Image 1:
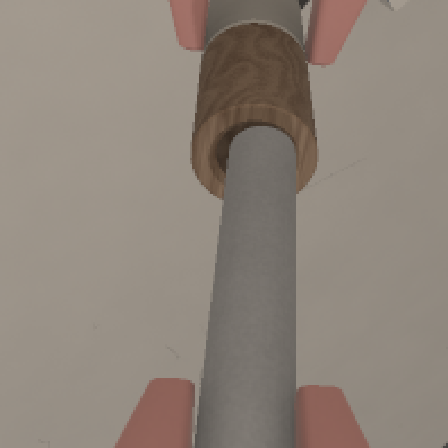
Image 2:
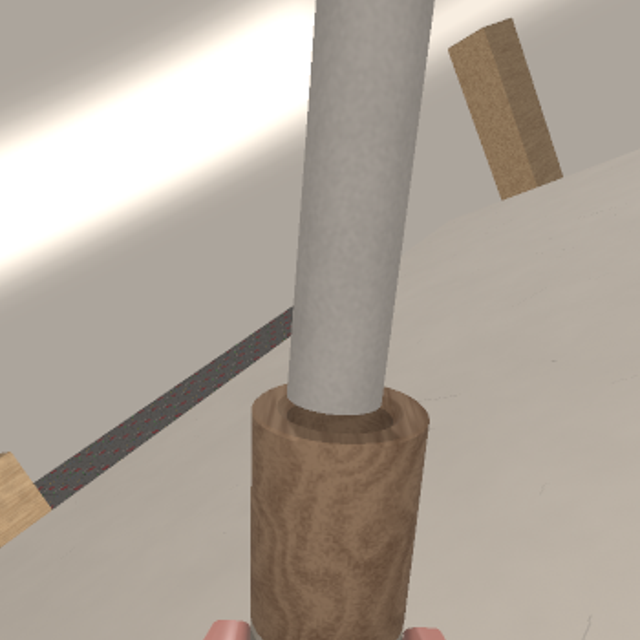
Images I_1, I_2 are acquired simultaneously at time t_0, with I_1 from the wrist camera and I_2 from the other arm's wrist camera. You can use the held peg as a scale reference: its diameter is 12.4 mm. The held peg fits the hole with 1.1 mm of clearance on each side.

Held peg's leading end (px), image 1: (262, 153)
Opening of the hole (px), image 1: (254, 158)
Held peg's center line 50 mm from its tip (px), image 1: (249, 377)
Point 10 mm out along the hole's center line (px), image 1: (254, 190)
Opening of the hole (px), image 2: (340, 407)
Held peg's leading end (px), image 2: (334, 398)
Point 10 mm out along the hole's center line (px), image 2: (345, 336)
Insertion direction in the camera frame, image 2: [-0.05, 0.92, 0.39]
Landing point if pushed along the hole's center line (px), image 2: (333, 416)
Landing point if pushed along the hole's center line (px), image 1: (262, 145)
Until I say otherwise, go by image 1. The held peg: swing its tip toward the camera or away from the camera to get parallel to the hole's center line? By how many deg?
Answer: Away, 1°
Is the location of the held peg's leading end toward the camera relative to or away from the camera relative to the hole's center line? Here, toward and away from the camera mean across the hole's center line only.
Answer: Toward
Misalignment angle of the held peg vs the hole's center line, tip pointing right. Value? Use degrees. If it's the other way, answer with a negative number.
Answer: +3
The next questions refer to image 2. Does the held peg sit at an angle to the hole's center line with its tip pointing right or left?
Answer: Left
